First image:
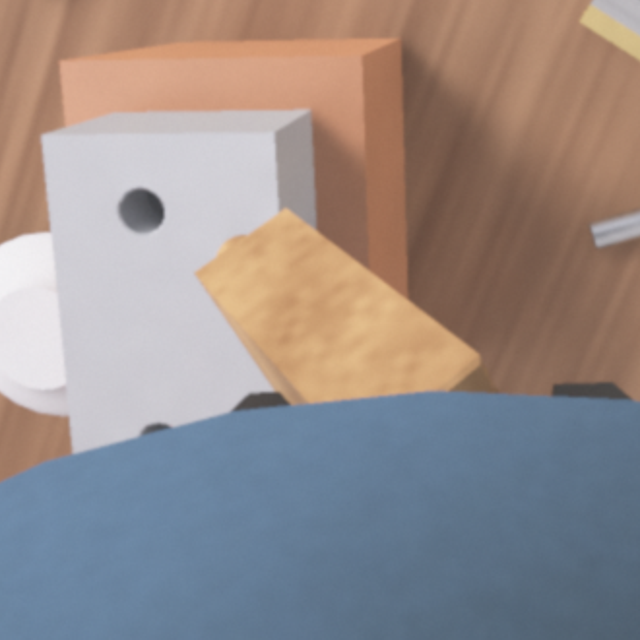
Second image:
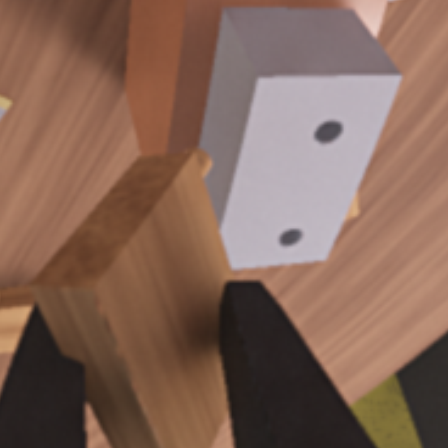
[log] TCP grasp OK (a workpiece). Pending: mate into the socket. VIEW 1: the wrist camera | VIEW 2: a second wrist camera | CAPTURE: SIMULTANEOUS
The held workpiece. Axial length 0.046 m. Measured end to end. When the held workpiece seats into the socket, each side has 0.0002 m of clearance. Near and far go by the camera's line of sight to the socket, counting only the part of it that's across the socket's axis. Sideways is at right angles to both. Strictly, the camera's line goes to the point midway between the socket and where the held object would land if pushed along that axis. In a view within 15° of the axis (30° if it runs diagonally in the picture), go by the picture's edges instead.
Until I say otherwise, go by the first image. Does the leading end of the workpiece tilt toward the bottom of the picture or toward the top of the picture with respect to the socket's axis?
up
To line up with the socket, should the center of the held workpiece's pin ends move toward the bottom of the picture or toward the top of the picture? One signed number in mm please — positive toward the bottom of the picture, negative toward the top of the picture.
0.7
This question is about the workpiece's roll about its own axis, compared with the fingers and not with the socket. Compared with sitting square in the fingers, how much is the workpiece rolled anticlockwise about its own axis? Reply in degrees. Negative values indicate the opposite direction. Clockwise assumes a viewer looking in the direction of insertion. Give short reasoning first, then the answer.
Across its leading end, its midline runs from (283, 368) to (319, 341)
Square in the fingers, that would run from (280, 361) to (321, 348)
So it's rolled about 24° anticlockwise
Answer: 24
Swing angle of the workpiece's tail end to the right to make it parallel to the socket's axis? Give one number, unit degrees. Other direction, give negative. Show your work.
Leading end at (301, 355)
10 mm back along its center line: (337, 392)
If it were straight, that would be at (282, 388)
The difference has a component of 51.5 px to the right
At about 8.98 px/mm, that's 51.5 / 8.98 = 5.7 mm
Its tail end leans asin(5.7 / 10) = 35° that way, so its leading end points to the left
Answer: -35
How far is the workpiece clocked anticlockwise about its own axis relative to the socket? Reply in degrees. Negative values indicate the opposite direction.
27
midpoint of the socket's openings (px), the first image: (151, 331)
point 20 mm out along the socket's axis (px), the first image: (86, 394)
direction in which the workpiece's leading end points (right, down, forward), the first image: [-0.51, -0.27, 0.82]
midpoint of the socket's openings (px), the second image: (308, 189)
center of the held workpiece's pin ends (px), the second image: (221, 229)
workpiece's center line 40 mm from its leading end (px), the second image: (131, 378)
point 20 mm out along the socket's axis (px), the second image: (340, 264)
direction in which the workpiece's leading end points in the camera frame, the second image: [0.50, -0.50, 0.70]
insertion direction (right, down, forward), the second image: [-0.08, -0.69, 0.72]
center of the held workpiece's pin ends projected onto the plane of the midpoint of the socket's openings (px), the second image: (211, 196)
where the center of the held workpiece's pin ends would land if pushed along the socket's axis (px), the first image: (315, 330)
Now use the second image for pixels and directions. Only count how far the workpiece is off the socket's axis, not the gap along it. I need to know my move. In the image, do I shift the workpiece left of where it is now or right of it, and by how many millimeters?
Right of it, 19.5 mm
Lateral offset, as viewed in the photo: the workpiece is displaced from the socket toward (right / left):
Left
